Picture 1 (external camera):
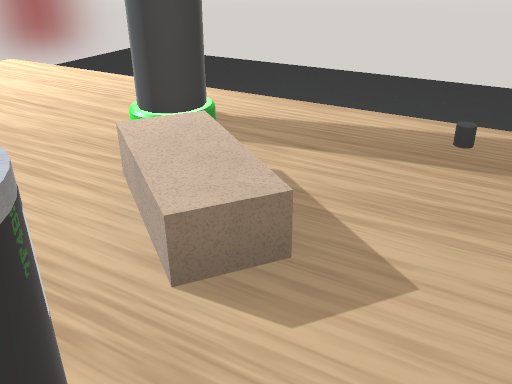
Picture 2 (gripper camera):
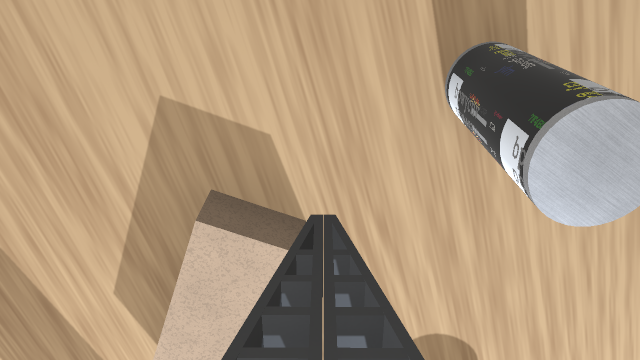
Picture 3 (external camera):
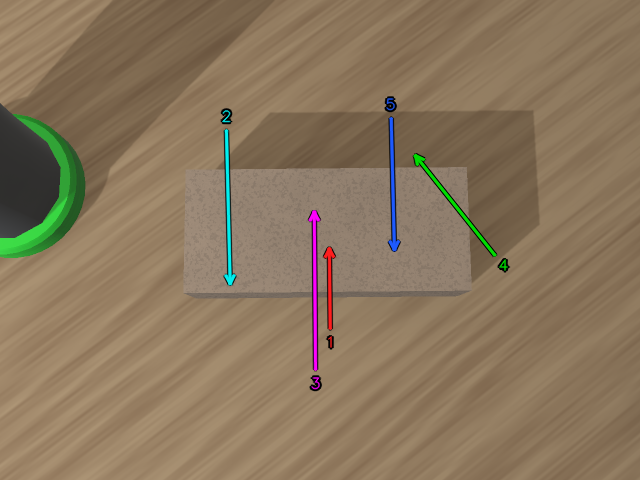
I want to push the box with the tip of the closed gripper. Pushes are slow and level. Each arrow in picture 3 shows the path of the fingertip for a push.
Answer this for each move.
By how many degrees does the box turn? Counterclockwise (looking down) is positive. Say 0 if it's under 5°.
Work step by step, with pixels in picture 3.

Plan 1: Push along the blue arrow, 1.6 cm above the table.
Center of mass: (326, 235)
Path: (391, 118) to (394, 249)
Looking along the push, its line passes 4.2 cm left of the center of mass.
Pushing on the left turns it clockwise.
Answer: -32
